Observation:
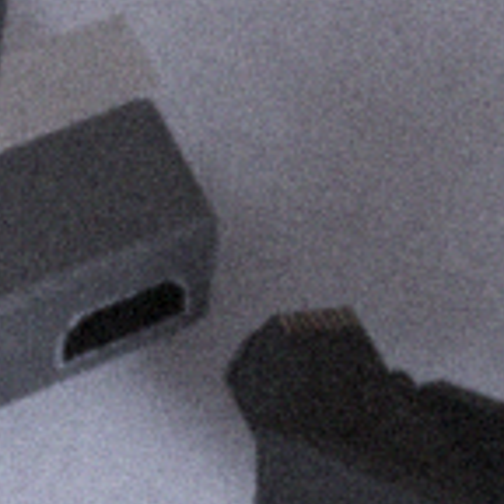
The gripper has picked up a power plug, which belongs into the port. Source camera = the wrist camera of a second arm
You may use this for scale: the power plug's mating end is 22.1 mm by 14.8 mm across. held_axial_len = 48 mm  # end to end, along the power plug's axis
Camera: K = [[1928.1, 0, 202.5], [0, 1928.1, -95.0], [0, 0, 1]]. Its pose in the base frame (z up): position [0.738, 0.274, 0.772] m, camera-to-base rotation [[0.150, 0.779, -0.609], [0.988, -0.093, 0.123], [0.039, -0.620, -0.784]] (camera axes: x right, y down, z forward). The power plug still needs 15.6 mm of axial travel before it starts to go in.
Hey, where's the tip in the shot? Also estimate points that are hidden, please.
(294, 339)
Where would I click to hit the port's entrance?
(124, 318)
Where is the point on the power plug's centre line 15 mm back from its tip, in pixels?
(336, 414)
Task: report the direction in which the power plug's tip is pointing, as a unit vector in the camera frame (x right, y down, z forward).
[-0.41, -0.64, 0.65]
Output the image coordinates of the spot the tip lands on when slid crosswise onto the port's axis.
(164, 399)
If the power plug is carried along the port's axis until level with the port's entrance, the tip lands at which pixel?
(251, 261)
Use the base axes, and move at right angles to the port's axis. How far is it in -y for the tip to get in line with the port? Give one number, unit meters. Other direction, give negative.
0.0223
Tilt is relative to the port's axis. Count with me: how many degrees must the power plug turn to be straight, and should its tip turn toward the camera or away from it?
8 degrees, toward the camera.
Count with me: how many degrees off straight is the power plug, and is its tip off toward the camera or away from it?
8 degrees, away from the camera.
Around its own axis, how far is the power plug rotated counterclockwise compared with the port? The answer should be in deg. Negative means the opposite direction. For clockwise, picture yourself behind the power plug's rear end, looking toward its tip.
-25
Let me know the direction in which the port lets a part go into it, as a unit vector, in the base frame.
[-0.95, -0.30, 0.00]
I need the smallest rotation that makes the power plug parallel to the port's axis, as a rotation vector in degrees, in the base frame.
[-2, 7, 2]
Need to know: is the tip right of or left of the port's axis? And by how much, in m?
0.0229 m right
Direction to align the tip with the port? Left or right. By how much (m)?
0.0229 m left
